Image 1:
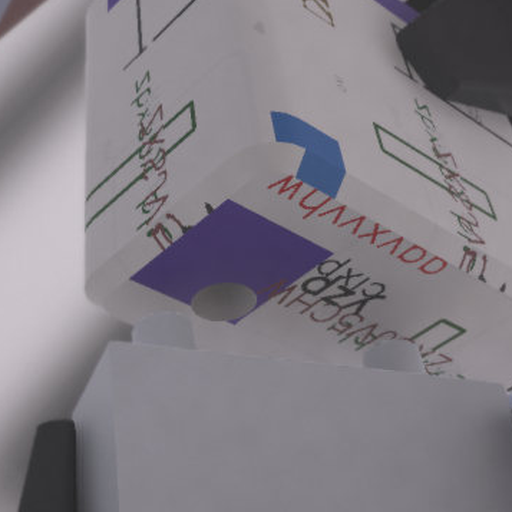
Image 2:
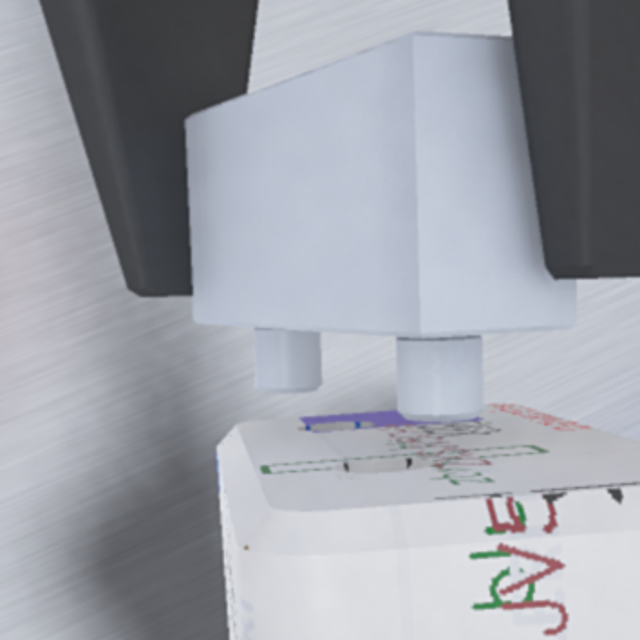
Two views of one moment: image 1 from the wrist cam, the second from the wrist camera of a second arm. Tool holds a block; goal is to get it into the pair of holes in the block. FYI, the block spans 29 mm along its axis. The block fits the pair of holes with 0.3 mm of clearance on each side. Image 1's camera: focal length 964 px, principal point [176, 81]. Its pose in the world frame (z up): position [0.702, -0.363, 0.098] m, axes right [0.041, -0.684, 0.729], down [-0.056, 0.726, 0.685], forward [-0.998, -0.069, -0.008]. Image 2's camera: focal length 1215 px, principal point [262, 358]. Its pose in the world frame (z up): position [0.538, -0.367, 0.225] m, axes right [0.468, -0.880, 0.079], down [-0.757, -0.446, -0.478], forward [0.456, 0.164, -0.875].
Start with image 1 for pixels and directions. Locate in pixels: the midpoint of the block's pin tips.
[280, 339]

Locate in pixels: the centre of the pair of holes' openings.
[311, 341]

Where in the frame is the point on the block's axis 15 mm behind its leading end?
[306, 464]

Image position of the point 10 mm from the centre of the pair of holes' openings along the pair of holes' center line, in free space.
[326, 418]

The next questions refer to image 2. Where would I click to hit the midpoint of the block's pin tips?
[356, 402]

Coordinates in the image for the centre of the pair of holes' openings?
[356, 443]

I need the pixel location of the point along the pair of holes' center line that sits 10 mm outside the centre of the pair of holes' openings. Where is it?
[349, 326]

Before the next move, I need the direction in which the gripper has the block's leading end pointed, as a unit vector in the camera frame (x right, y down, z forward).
[0.04, 1.00, 0.07]

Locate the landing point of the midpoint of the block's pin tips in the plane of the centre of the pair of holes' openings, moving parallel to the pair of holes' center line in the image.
[358, 433]

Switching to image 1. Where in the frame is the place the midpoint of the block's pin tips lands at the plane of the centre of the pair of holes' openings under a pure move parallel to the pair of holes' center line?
[276, 318]

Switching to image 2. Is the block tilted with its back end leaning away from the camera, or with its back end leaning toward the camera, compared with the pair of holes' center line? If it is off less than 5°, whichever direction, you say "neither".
neither

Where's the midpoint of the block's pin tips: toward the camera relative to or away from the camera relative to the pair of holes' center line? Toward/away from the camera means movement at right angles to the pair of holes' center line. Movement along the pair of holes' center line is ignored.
Away

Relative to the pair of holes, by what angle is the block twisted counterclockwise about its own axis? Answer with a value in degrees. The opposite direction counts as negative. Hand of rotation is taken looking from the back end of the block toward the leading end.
20

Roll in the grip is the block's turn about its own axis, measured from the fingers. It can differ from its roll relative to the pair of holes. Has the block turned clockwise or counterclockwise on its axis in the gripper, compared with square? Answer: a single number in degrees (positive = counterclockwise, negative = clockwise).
-19

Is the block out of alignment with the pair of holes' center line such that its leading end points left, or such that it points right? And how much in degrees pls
Left, 2°

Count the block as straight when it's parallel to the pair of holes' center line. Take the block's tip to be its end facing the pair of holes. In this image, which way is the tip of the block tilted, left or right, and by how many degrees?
Left, 2 degrees

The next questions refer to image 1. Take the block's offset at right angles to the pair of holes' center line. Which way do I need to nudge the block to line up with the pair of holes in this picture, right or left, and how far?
Right, 3.6 mm

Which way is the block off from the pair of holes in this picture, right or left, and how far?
Left, 3.6 mm
